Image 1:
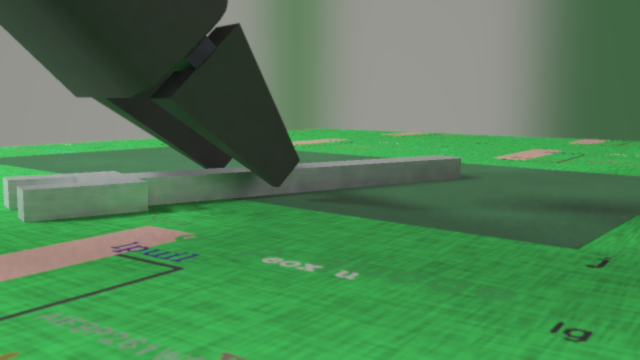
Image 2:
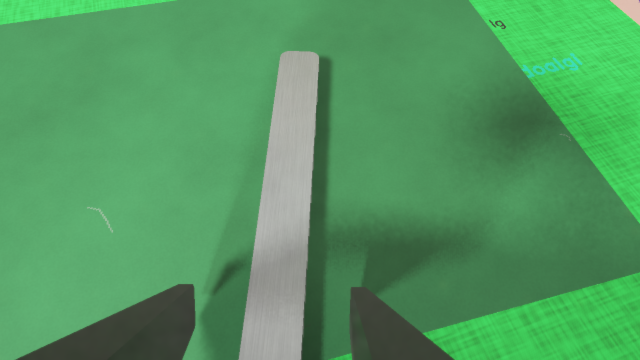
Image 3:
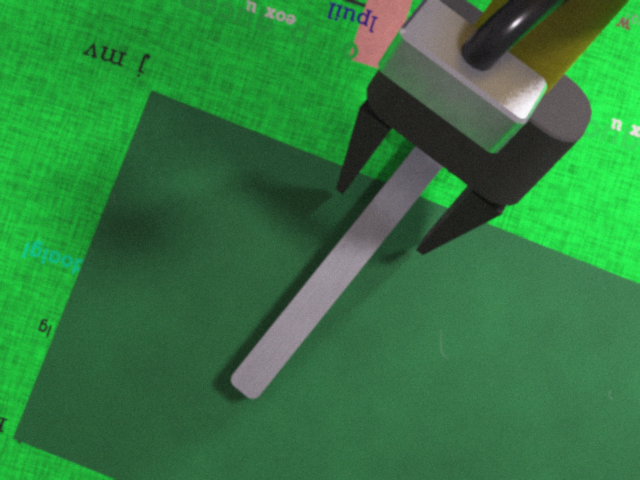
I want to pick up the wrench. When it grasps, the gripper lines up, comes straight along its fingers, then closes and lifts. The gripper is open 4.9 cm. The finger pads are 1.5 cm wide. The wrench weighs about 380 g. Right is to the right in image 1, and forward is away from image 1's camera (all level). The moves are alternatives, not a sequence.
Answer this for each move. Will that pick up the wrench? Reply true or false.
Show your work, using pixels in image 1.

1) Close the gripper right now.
Open fingertips: [227, 163] and [284, 174]
Their height above the table: 1.1 cm
Way in: clear.
The fingers overlap it by 0.7 cm from their tips.
Width at the pads: 1.7 cm
Once gripped, the pads press on it head-on.
Weight: about 380 g
Center of mass: [259, 180]
The pads can hold that.
Answer: true

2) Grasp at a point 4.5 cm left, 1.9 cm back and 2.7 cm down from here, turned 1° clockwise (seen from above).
Open fingertips: [122, 227] and [163, 248]
Their height above the table: -1.6 cm
Way in: a finger hits the wrench at [61, 187].
Answer: false
